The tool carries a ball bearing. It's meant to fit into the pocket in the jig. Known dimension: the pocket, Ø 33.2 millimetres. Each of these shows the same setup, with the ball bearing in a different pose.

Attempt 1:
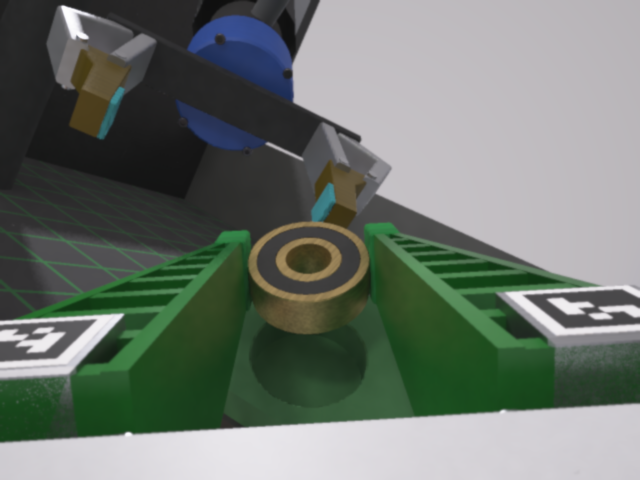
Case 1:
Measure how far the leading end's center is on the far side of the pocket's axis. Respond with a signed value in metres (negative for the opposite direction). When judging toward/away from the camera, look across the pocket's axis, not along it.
0.0102
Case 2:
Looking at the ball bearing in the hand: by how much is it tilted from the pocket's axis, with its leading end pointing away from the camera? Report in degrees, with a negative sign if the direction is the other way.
-3
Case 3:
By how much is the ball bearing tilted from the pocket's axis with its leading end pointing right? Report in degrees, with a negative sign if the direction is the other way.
7
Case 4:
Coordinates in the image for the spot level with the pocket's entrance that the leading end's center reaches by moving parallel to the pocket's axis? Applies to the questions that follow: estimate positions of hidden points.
(306, 326)

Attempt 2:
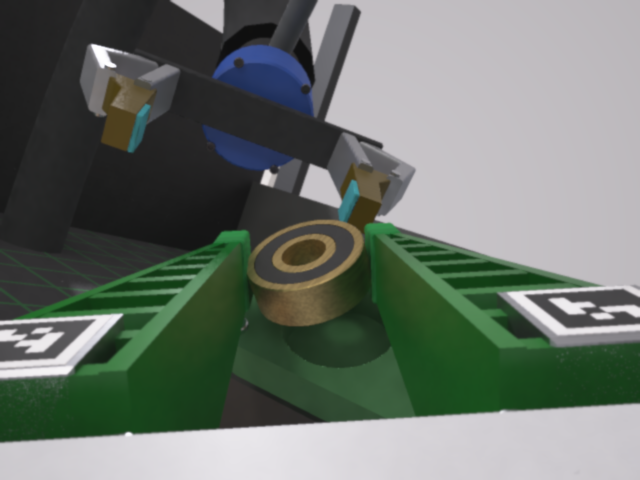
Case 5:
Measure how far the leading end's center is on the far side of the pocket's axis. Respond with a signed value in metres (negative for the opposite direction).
0.0025
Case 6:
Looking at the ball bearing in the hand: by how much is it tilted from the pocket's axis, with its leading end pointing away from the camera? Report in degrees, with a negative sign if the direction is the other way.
-5
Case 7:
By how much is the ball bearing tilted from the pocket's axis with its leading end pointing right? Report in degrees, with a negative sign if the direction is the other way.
12
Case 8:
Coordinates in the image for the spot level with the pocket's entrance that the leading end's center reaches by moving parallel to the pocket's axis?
(316, 316)
